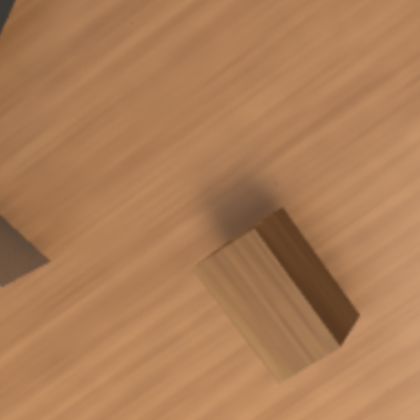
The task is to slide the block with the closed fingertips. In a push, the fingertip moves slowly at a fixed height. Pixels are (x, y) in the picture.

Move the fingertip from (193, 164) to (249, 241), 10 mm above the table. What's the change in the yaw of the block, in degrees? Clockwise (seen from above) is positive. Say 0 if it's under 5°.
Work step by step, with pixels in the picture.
In the picture, it goes mostly down.
The center of mass is at (280, 293). Projected to the push's height, it's at (284, 288).
The push's line passes through the center of mass.
Pushing down, through the center of mass, slides it with almost no turn.
Answer: 0
